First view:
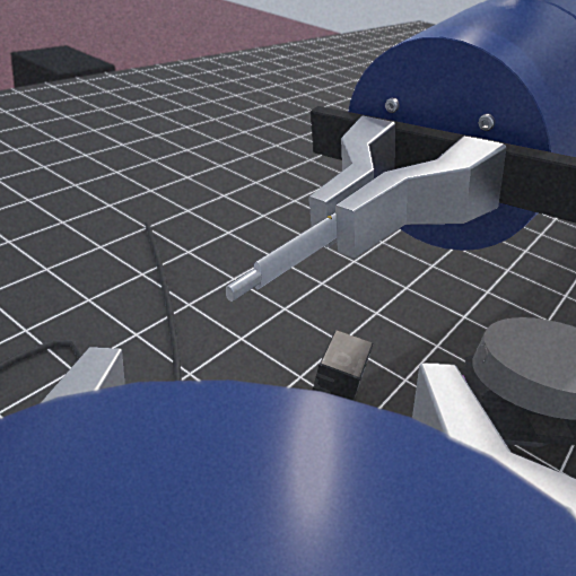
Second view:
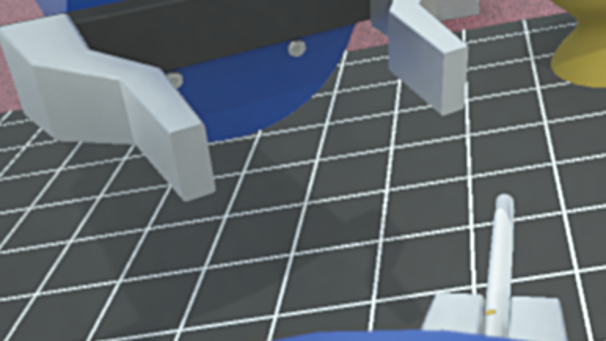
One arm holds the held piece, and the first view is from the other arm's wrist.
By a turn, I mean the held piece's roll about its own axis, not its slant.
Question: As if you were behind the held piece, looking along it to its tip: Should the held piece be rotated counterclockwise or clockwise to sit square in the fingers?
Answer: clockwise
